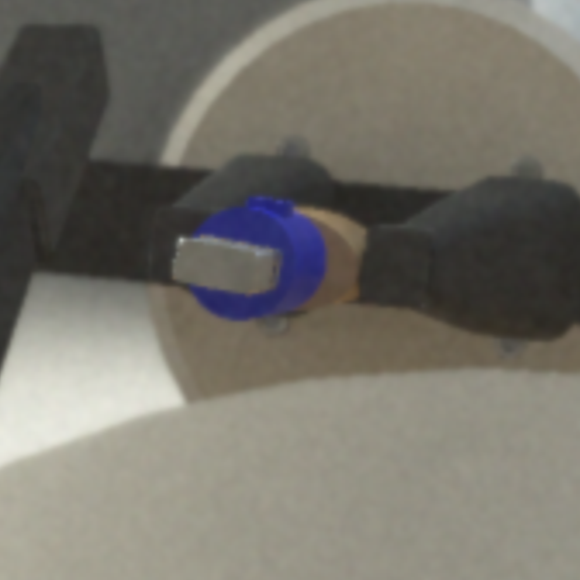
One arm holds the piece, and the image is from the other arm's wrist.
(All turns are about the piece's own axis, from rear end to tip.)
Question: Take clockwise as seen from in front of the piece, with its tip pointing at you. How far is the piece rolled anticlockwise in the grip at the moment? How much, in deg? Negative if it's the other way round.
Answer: -5
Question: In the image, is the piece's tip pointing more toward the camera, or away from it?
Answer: toward
